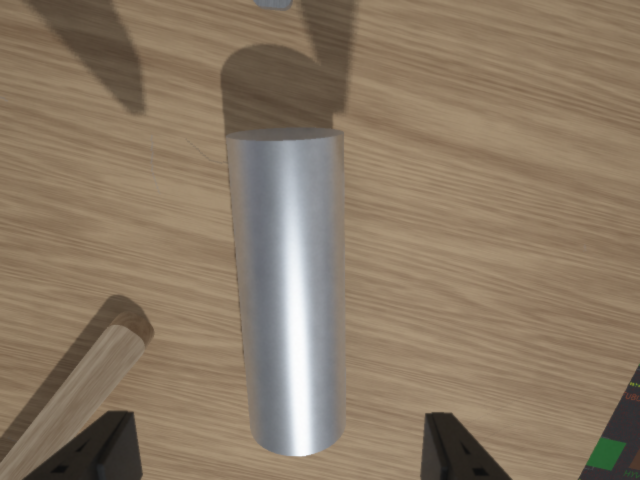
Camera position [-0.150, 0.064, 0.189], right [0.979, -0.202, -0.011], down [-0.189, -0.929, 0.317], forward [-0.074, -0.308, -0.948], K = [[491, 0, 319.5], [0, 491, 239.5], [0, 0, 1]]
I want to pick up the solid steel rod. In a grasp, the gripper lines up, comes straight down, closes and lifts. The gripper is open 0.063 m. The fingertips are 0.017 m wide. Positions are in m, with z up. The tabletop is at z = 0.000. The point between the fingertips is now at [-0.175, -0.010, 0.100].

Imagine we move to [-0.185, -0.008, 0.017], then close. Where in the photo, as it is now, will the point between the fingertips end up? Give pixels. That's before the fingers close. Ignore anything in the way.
[273, 289]

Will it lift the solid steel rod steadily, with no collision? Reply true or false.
true
